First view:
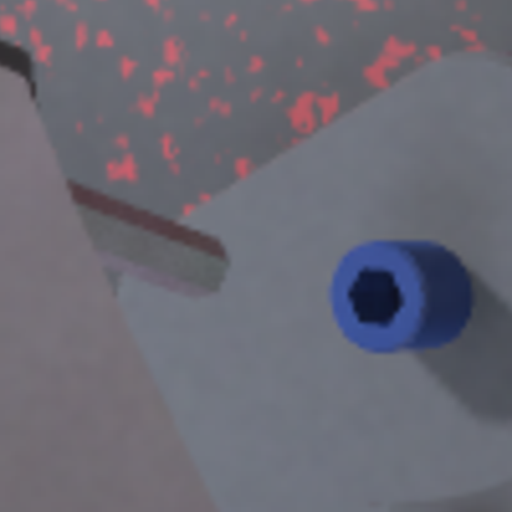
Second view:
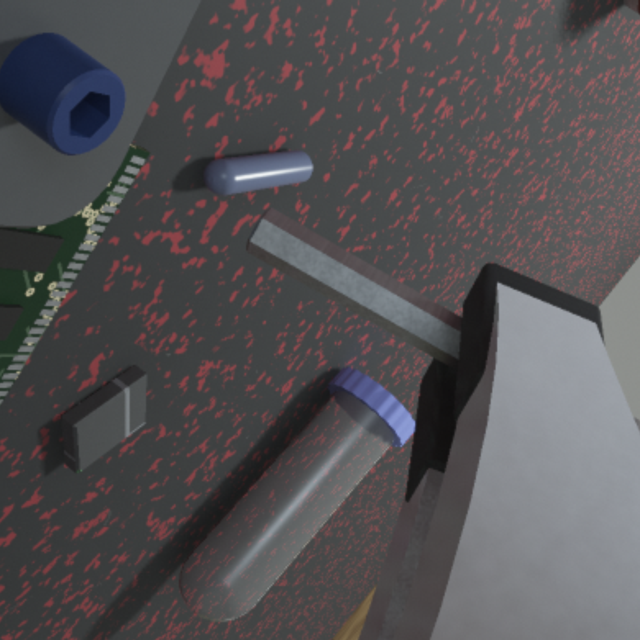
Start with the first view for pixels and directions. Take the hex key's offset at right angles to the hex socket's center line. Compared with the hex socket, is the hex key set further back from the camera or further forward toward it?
Further back

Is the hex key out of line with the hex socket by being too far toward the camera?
No

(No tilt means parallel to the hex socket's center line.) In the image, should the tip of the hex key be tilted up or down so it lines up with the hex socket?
up

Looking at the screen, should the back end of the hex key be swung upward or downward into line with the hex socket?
downward

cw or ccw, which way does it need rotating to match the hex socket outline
cw

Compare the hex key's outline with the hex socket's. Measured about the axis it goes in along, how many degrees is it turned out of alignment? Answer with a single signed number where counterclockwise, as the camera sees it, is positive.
+18 degrees

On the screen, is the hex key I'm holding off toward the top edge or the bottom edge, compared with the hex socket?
top

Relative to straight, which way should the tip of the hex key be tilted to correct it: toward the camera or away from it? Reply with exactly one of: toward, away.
away

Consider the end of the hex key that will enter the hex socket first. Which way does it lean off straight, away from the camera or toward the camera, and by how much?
Toward the camera, 9°

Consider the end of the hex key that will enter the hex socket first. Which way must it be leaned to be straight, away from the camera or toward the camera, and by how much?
Away from the camera, 9°
